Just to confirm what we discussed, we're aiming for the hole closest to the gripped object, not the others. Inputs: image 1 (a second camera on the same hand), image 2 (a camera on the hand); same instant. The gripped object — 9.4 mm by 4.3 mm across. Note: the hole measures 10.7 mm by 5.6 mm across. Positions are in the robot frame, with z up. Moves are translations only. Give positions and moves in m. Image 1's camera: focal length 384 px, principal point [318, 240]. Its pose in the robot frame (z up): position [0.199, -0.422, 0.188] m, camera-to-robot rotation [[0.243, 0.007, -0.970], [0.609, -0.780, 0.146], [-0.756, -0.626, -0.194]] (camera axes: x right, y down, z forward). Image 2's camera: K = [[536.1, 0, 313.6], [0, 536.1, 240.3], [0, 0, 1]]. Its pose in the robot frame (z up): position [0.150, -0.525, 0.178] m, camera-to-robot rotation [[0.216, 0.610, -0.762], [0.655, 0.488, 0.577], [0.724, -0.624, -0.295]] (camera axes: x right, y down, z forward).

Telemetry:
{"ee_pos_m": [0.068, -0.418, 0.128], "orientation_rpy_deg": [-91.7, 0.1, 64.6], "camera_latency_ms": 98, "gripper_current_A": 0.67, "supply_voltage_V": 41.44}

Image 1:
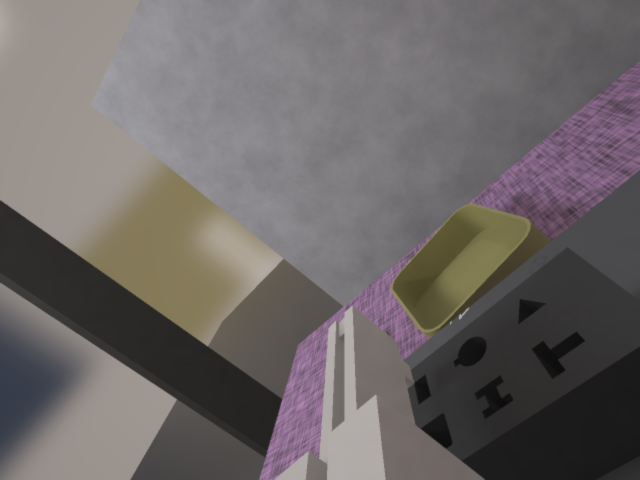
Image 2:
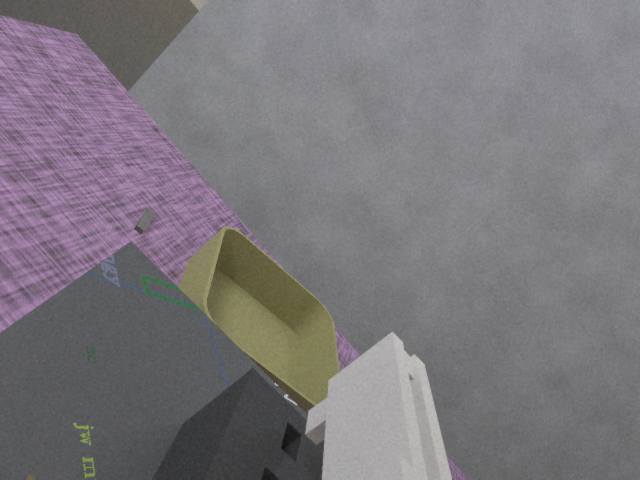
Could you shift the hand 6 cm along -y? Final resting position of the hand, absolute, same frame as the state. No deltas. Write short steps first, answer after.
Now at [0.068, -0.418, 0.128]
Move by [0.000, -0.060, 0.000]
x: 0.068 + 0.000 = 0.068
y: -0.418 - 0.060 = -0.478
z: 0.128 + 0.000 = 0.128
So: [0.068, -0.478, 0.128]
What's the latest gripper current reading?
0.67 A
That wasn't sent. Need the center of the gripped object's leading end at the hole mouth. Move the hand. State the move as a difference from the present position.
[0.000, 0.000, -0.007]
